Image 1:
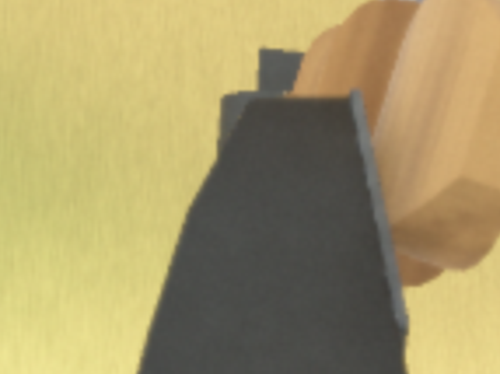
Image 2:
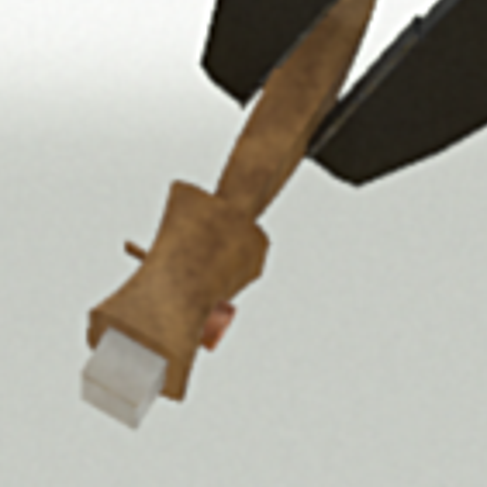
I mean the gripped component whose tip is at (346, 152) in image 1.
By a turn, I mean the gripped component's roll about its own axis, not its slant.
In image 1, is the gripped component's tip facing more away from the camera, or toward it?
away

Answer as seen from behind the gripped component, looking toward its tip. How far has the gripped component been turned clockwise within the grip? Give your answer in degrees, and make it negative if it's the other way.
19.5

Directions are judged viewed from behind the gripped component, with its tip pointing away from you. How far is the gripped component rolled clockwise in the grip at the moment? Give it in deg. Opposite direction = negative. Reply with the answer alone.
19.5

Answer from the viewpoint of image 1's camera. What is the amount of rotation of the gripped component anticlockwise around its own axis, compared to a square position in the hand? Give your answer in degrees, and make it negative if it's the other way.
-19.5

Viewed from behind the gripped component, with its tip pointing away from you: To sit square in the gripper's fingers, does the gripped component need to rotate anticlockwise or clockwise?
anticlockwise
